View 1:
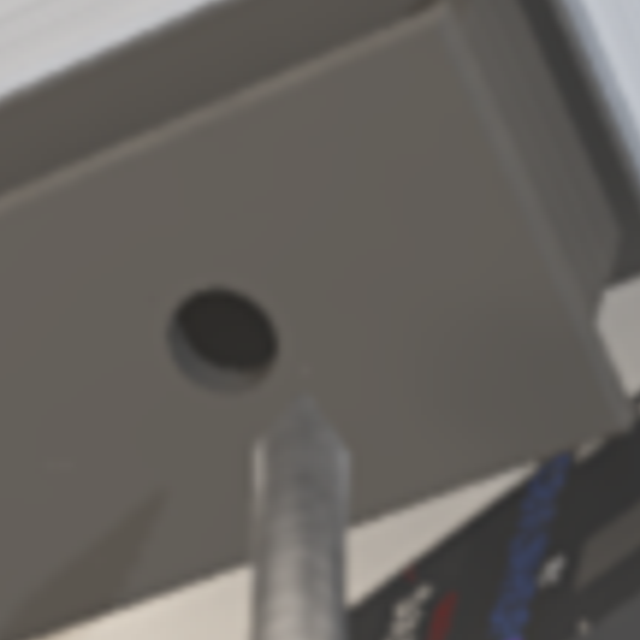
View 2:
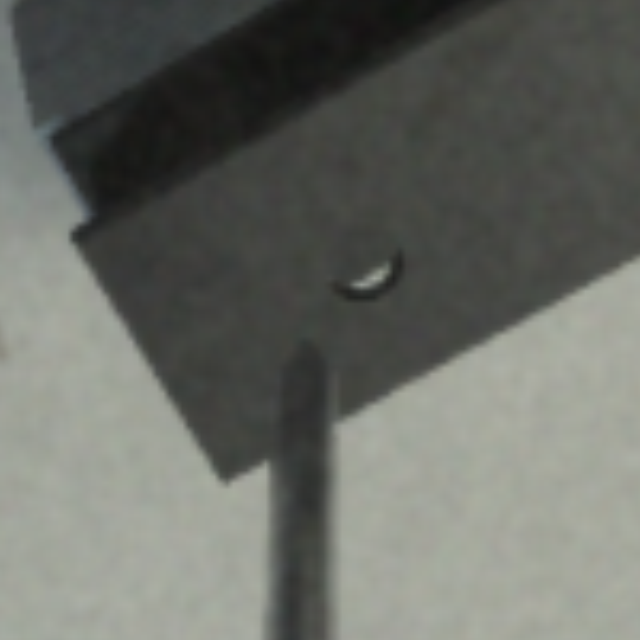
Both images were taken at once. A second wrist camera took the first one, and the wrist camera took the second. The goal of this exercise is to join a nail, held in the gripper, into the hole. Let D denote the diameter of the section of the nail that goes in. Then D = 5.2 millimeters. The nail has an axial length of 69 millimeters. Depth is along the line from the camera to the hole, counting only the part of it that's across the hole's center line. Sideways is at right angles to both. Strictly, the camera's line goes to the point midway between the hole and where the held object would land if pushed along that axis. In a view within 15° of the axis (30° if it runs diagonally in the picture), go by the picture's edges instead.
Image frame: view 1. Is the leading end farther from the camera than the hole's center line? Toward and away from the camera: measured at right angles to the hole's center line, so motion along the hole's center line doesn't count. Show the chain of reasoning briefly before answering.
View 1: leading end at [302, 397], hole at [222, 341]
View 2: leading end at [306, 342], hole at [364, 264]
Let g be the gap along the axis, d the offset away from view 1's camera, and s the offset to the right in view 1
s ≈ 5.8 mm
In view 1 it looks 0.8 mm out along the axis: 0.48 g + 0.88 d - 0.03 s = 0.8
In view 2 it looks 3.4 mm out along the axis: 0.43 g - 0.6 d - 0.67 s = 3.4
Solving: g = 10.5 mm, d = -4.6 mm
So: No

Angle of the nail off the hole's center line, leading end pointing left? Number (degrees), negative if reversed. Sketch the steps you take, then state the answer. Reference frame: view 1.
Leading end at [302, 397]
20 mm back along its center line: [298, 566]
If it were straight, that would be at [231, 567]
The difference has a component of 60.7 px right
At about 18.56 px/mm, that's 60.7 / 18.56 = 3.3 mm
Its tail end leans asin(3.3 / 20) = 9° that way, so its leading end points left
So: 9

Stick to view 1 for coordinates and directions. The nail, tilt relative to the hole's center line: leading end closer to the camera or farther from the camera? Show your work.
Leading end at [302, 397]
20 mm back along its center line: [298, 566]
If it were straight, that would be at [231, 567]
The difference has a component of 26.0 px closer to the camera
At about 15.85 px/mm, that's 26.0 / 15.85 = 1.6 mm
Its tail end leans asin(1.6 / 20) = 5° that way, so its leading end points farther from the camera
So: Farther
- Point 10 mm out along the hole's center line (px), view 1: [187, 415]
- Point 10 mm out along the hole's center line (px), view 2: [387, 310]
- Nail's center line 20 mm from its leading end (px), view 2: [304, 456]
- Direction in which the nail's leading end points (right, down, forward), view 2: [0.02, -0.63, 0.78]
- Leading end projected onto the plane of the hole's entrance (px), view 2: [286, 292]
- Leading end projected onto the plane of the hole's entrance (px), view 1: [334, 320]

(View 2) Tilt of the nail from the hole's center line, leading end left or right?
Right

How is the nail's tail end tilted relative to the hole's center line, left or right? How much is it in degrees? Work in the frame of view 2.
10° left
